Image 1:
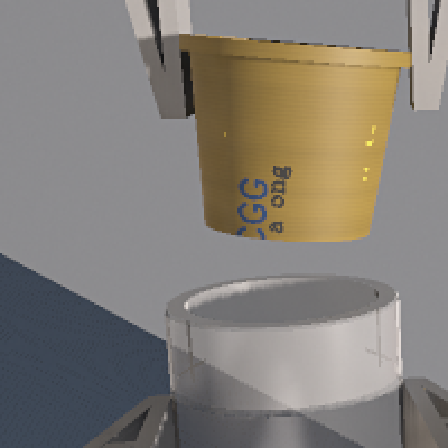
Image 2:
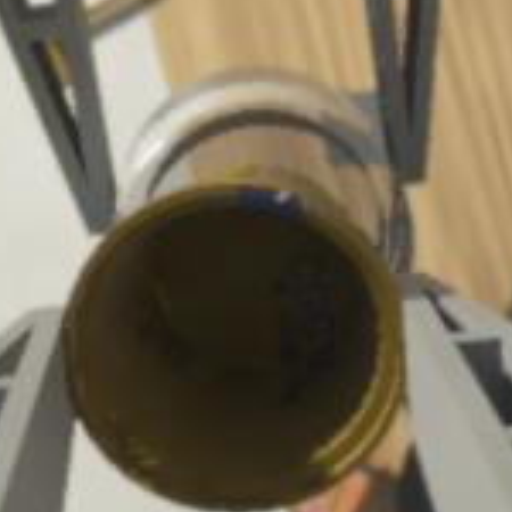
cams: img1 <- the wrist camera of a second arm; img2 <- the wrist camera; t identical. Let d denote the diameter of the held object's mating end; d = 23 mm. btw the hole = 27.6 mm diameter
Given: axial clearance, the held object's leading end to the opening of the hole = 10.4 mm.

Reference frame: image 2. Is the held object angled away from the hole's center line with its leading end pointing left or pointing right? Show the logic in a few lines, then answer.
Leading end at [256, 271]
20 mm back along its center line: [240, 333]
If it were straight, that would be at [264, 330]
The difference has a component of 23.7 px left
At about 10.81 px/mm, that's 23.7 / 10.81 = 2.2 mm
Its tail end leans asin(2.2 / 20) = 6° that way, so its leading end points right
Final answer: right
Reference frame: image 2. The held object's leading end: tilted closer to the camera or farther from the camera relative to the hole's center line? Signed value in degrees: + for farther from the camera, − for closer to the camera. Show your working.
Leading end at [256, 271]
20 mm back along its center line: [240, 333]
If it were straight, that would be at [264, 330]
The difference has a component of 0.1 px closer to the camera
At about 10.23 px/mm, that's 0.1 / 10.23 = 0.0 mm
Its tail end leans asin(0.0 / 20) = 0° that way
Final answer: 0
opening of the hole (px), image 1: [282, 298]
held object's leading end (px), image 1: [287, 227]
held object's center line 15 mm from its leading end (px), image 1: [293, 119]
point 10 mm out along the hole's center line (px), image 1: [278, 229]
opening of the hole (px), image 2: [265, 248]
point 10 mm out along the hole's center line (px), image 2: [269, 273]
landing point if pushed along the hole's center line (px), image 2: [252, 244]
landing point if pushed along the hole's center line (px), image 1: [292, 298]
